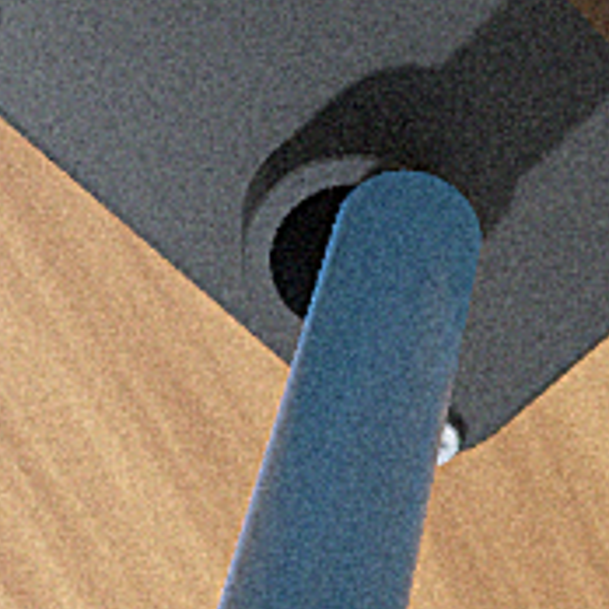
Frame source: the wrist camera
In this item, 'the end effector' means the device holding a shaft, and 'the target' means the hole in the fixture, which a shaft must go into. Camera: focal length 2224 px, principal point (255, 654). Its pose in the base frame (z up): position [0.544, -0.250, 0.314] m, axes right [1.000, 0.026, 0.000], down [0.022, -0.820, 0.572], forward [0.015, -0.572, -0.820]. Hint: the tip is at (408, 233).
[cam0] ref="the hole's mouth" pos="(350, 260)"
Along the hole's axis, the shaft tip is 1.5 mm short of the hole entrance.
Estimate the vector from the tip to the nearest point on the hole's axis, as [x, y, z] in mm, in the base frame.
[-5.7, -3.8, 0.0]

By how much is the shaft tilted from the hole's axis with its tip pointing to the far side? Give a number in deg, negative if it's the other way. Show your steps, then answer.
Tip at (408, 233)
50 mm back along its center line: (337, 515)
If it were straight, that would be at (441, 479)
The difference has a component of 29.7 px to the far side
At about 10.04 px/mm, that's 29.7 / 10.04 = 3.0 mm
Its back end leans asin(3.0 / 50) = 3° that way, so its tip points to the near side
Answer: -3

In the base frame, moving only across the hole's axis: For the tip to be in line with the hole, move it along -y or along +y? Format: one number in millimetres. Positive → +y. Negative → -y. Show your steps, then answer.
Move right ≈ -6.3 mm, along [0.99, 0.16, 0.00]
Move to the far side ≈ 2.8 mm, along [0.16, -0.99, 0.00]
y: -6.3 × 0.16 + 2.8 × -0.99 = -3.8 mm
Answer: -3.8

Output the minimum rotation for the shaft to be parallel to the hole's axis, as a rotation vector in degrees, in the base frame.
[-5, 10, 0]

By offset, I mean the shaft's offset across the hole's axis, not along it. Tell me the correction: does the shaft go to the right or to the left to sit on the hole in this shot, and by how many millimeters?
To the left, 6.3 millimeters

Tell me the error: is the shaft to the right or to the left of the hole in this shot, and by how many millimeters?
To the right, 6.3 millimeters

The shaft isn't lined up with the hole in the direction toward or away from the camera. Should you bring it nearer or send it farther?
Farther

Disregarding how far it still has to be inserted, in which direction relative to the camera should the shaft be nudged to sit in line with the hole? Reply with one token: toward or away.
away

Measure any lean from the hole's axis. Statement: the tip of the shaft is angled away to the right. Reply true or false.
true

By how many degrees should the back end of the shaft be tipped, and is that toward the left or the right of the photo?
11°, toward the right.

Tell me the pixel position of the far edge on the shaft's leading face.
(415, 291)

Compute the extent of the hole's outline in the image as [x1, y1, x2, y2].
[270, 184, 431, 333]

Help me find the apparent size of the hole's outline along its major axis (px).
163 px

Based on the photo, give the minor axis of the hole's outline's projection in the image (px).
148 px

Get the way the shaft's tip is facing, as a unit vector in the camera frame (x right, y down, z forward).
[0.18, -0.63, 0.76]

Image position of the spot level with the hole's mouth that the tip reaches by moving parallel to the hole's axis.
(407, 228)
